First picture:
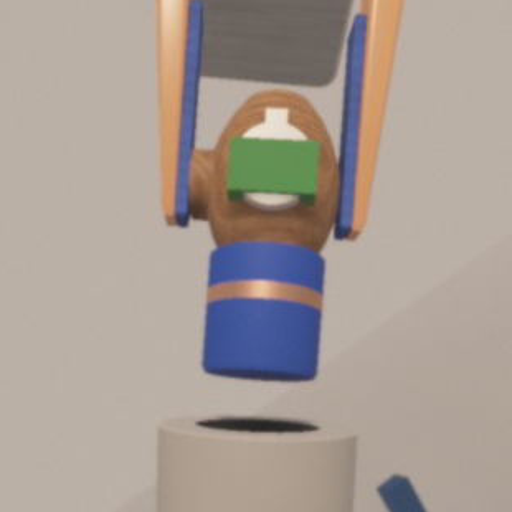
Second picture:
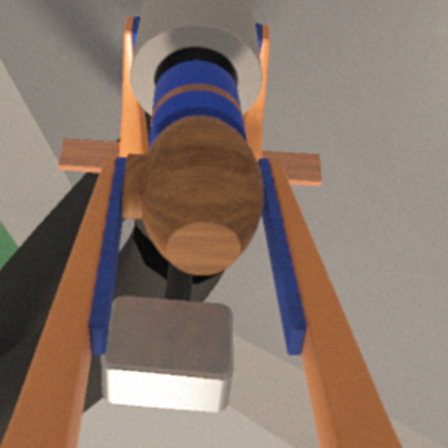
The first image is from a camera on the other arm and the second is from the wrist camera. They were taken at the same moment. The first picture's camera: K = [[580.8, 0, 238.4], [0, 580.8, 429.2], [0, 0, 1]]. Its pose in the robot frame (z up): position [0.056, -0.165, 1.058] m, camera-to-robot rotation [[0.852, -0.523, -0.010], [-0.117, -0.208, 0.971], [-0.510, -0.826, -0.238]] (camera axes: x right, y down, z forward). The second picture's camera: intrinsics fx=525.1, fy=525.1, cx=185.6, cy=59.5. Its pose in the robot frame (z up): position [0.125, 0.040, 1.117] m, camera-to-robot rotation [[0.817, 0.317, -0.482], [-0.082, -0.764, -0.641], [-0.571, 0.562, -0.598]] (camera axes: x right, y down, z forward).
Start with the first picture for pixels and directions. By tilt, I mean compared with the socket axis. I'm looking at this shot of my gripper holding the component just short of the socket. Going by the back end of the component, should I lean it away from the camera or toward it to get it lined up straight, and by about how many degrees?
Toward the camera, 7°
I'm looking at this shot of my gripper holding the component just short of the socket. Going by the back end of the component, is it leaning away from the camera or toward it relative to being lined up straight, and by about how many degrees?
Away from the camera, 7°
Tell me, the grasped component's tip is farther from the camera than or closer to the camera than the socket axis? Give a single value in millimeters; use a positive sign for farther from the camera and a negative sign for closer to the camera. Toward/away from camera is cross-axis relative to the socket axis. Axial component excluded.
+2
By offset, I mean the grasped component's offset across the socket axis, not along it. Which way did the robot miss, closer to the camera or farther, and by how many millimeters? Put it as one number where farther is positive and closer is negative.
+2 mm
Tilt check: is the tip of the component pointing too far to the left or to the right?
left
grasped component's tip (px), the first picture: (259,375)
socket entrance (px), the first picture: (257,425)
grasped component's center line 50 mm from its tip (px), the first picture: (277,114)
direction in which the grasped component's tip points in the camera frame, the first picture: [-0.07, 1.00, 0.00]
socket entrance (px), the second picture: (195,81)
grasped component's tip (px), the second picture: (195,96)
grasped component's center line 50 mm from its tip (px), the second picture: (203,245)
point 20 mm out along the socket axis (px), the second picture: (194,130)
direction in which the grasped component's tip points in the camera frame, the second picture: [-0.01, -0.47, 0.88]
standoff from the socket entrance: 9 mm
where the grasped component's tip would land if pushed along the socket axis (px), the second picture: (196,75)
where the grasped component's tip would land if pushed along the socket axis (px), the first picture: (257,423)
